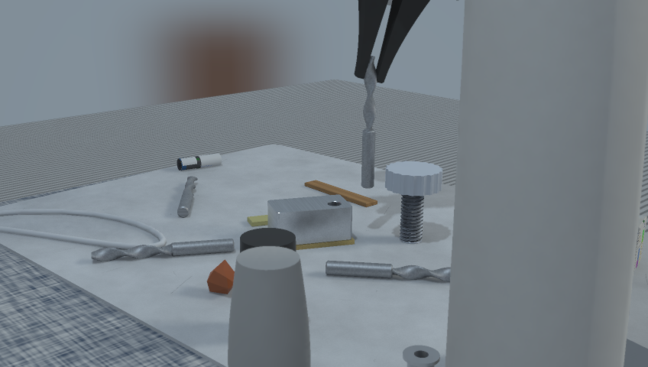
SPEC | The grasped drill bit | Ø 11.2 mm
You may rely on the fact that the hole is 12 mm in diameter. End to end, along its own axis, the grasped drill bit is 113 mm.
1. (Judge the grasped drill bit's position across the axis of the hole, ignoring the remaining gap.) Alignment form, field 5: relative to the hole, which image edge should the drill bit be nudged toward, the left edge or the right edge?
Left edge
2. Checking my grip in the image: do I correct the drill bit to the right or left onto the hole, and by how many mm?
Left, 28 mm
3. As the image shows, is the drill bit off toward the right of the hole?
Yes
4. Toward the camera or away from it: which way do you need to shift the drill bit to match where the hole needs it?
Toward
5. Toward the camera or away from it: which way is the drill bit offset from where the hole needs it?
Away
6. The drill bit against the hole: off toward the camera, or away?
away
